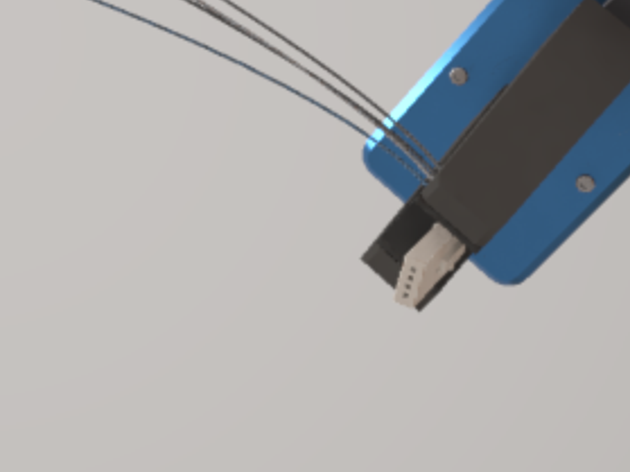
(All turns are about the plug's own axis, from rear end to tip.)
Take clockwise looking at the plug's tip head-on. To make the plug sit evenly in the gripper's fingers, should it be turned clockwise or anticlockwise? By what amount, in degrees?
Clockwise, 23.0 degrees

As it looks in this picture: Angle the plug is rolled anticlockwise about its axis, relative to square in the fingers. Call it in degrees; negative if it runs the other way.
23.0
